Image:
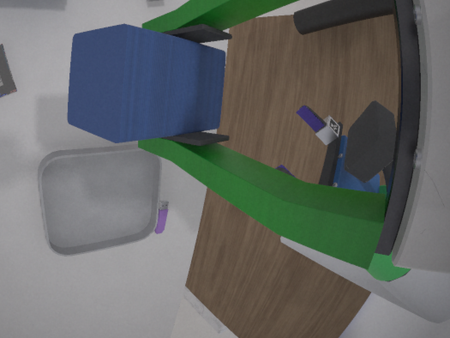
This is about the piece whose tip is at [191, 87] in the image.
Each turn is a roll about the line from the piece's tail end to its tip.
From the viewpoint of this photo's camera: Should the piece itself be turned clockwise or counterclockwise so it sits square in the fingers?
counterclockwise
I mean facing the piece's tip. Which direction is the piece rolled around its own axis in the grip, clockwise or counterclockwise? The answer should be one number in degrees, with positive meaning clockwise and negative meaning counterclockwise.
-4
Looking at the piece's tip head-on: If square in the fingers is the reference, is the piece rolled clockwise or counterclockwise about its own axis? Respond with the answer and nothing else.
counterclockwise
